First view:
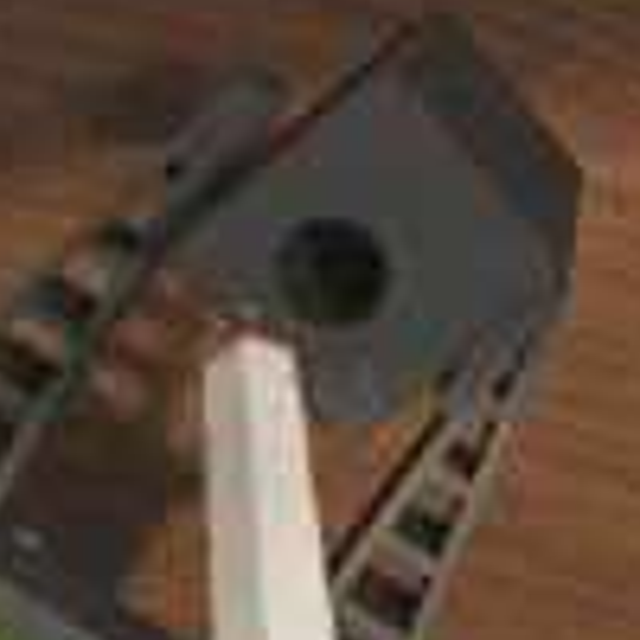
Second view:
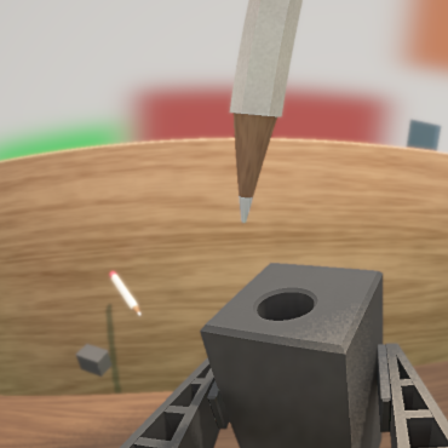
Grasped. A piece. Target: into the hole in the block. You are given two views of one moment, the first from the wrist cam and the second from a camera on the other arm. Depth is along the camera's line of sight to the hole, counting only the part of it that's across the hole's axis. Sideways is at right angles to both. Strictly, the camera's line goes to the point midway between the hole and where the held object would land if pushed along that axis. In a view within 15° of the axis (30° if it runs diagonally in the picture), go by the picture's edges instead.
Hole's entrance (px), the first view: (329, 275)
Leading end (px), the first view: (246, 309)
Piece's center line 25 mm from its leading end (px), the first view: (253, 392)
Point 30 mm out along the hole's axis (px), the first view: (289, 343)
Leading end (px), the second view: (243, 222)
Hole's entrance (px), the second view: (285, 303)
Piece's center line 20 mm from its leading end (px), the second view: (254, 124)
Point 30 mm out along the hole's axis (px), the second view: (268, 173)
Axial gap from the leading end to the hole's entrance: 20.7 mm
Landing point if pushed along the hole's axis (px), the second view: (258, 309)
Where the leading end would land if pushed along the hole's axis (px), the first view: (277, 265)
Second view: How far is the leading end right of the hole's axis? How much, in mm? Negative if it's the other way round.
-6.3
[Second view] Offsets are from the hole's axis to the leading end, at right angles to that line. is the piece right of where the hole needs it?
no
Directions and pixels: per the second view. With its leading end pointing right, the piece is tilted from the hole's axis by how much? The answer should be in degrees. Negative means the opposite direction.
-12.5
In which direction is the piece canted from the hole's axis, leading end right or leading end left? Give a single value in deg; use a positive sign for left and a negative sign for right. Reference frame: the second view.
12.5
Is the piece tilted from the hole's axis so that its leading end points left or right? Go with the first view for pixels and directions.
Left
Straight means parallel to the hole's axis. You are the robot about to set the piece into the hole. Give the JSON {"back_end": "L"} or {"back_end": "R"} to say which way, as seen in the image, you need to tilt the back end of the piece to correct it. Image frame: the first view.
{"back_end": "L"}
